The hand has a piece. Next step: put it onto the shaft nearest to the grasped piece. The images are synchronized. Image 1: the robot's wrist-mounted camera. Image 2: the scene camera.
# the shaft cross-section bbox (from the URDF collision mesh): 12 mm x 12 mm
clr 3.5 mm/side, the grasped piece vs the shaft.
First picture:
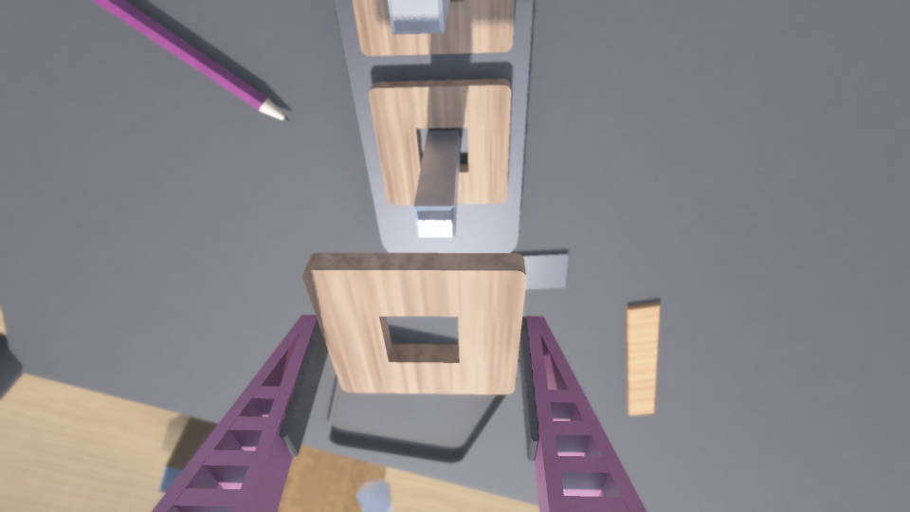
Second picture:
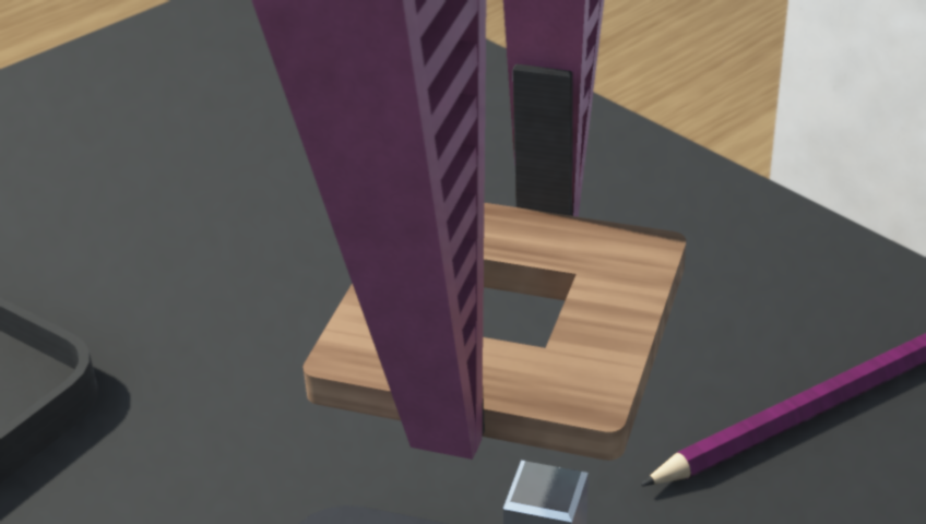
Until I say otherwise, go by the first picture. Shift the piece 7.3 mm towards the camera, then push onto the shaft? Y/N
Yes. It's already straight, so go ahead.
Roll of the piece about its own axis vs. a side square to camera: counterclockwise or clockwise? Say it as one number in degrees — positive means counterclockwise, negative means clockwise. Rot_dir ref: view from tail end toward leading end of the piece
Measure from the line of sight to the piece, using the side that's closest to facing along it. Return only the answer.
8
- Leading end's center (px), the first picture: (423, 322)
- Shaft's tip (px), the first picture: (434, 223)
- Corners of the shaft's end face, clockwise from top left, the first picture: (416, 210), (450, 210), (452, 236), (420, 236)
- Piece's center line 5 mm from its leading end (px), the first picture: (421, 337)
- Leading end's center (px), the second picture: (504, 329)
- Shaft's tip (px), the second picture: (546, 486)
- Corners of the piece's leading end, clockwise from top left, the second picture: (409, 218), (687, 262), (620, 464), (302, 403)
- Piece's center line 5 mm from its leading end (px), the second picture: (503, 304)
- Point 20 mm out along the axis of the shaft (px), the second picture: (545, 400)
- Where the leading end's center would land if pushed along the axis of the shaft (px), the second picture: (507, 473)
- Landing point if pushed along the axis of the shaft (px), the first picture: (432, 241)
